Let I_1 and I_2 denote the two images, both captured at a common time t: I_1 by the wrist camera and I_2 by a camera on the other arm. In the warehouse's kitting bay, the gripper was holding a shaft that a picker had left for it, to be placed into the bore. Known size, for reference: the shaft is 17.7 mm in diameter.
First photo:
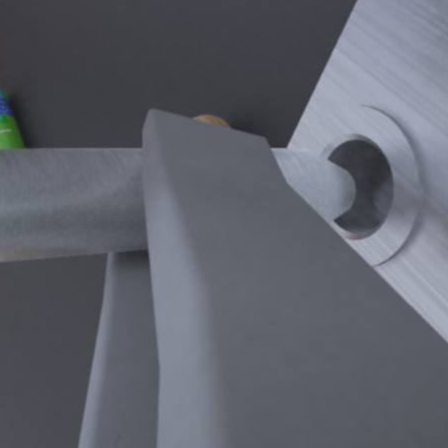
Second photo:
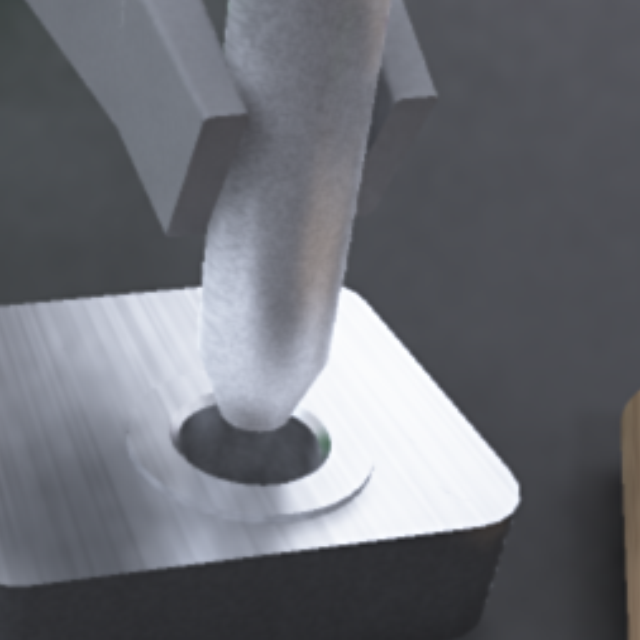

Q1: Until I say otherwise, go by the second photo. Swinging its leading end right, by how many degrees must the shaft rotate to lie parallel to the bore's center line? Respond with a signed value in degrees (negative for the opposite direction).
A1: -0.4
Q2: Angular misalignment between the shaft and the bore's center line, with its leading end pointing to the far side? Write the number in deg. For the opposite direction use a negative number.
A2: 0.2
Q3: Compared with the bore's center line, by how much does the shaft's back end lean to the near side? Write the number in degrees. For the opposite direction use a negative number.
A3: 0.2
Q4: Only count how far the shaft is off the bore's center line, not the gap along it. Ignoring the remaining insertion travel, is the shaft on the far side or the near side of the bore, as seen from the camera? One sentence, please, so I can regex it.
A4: It is on the far side.
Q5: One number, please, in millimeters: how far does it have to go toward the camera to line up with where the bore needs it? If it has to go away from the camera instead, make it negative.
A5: +0.6 mm
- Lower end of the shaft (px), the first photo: [338, 190]
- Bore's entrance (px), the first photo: [350, 186]
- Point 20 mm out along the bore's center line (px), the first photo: [278, 190]
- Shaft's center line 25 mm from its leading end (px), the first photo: [244, 194]
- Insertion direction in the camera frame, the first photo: [0.86, -0.04, 0.51]
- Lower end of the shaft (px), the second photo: [254, 411]
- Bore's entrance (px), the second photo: [249, 435]
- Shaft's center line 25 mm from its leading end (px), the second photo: [275, 252]
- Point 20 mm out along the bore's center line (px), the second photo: [266, 313]
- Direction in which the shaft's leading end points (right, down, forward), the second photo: [0.01, 0.82, 0.58]
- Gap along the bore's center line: 3.8 mm
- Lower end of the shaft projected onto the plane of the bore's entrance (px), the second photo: [251, 433]
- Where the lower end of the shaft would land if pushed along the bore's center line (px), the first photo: [351, 189]
